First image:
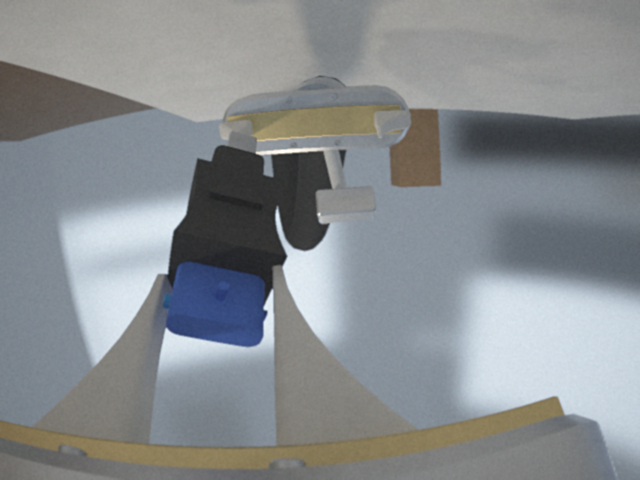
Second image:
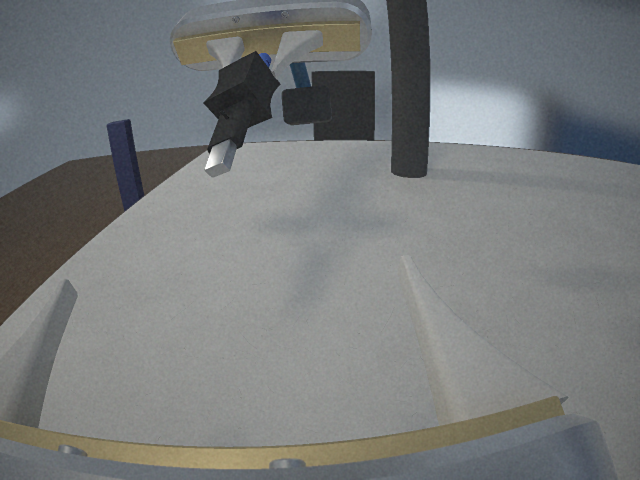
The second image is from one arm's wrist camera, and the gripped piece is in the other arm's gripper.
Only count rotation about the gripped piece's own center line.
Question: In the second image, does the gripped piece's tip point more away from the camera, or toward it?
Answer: Toward

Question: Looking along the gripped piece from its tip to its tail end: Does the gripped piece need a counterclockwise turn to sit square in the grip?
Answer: No

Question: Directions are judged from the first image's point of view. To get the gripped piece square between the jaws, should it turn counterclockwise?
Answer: Yes

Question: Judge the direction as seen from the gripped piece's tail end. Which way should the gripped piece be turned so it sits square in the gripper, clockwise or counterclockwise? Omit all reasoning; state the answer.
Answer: Counterclockwise
